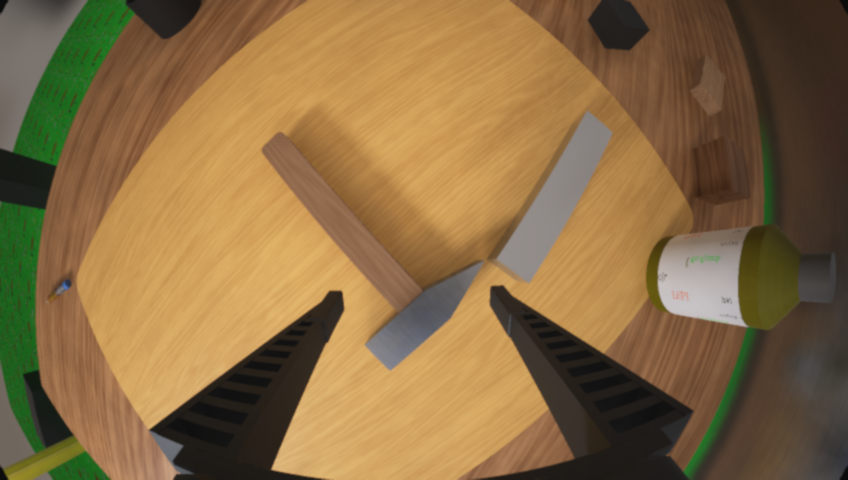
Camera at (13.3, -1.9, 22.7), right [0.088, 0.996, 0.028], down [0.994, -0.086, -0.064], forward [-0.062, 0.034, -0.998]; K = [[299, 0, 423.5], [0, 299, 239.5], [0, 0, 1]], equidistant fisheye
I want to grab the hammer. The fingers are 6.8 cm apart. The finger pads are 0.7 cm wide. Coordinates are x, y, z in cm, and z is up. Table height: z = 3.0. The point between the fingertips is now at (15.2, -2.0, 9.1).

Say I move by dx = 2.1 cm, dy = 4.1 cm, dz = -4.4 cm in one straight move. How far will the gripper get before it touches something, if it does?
About 5.4 cm

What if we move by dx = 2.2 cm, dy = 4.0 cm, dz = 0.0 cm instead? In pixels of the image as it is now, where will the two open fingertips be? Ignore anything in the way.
(432, 339) and (565, 327)

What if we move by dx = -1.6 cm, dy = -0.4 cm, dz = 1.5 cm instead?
(321, 268) and (485, 264)

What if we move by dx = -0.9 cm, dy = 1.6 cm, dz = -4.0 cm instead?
(384, 273) and (498, 269)

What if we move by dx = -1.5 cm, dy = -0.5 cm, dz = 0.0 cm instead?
(331, 269) and (477, 265)

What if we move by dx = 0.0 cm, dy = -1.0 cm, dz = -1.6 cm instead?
(332, 297) and (463, 295)

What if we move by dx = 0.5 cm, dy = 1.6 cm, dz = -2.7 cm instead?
(384, 300) and (505, 295)
